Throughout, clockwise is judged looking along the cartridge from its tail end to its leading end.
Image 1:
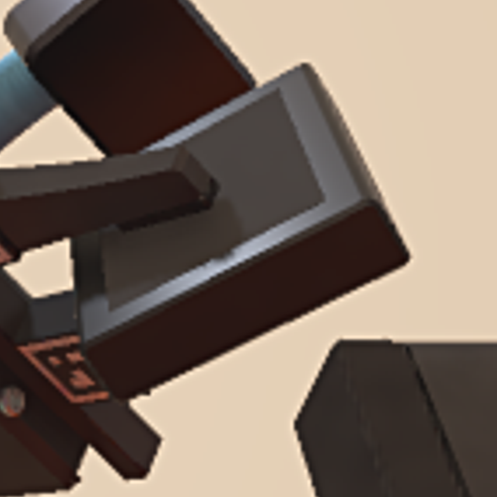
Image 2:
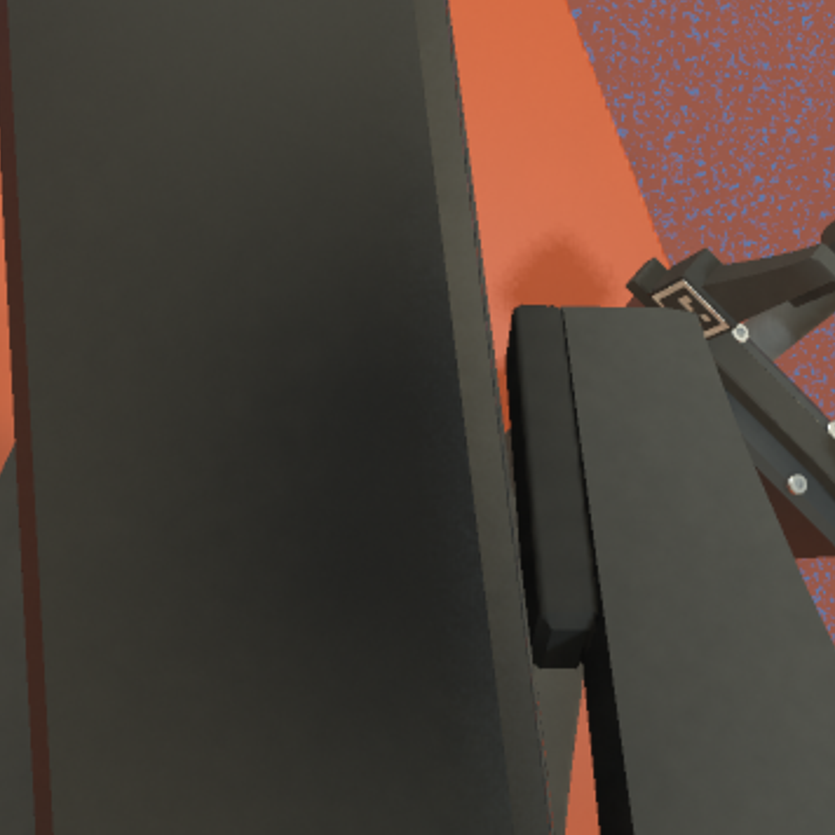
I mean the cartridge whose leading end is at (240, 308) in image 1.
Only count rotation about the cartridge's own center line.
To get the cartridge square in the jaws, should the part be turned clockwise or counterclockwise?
Clockwise
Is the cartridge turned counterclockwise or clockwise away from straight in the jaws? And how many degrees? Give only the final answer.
Counterclockwise, 7 deg
